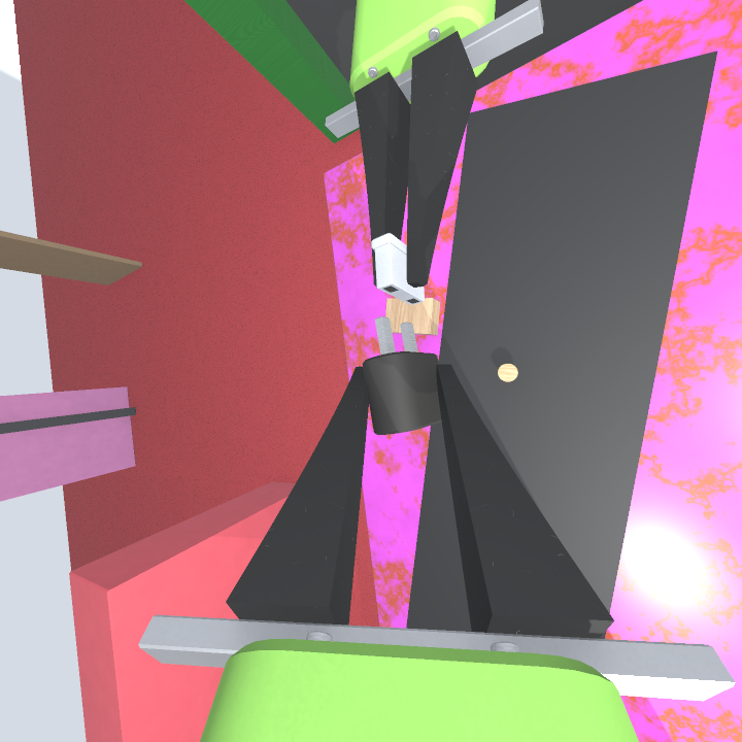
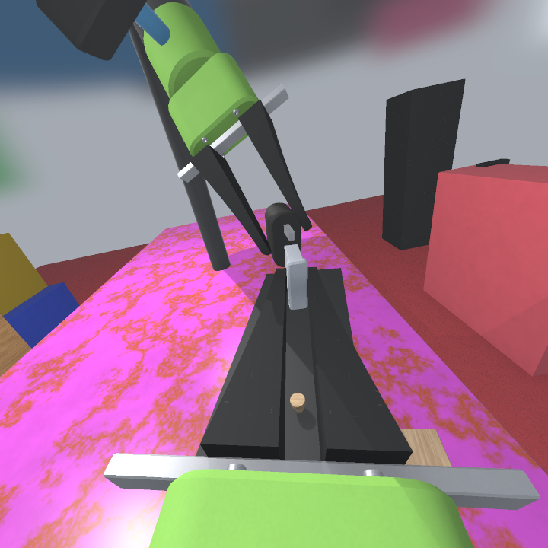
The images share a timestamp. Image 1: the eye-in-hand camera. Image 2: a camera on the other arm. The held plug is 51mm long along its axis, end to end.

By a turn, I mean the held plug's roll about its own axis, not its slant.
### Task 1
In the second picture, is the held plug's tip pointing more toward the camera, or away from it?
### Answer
Toward

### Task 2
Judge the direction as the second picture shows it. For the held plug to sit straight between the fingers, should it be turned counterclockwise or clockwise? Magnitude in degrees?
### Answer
31 degrees counterclockwise

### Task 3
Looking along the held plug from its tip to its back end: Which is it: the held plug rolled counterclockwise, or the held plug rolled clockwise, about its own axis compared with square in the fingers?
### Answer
Clockwise

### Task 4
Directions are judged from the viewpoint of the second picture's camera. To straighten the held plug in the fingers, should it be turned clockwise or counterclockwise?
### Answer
Counterclockwise

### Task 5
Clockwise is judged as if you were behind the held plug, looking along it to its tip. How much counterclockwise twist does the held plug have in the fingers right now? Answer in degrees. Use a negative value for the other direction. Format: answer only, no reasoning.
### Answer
+31
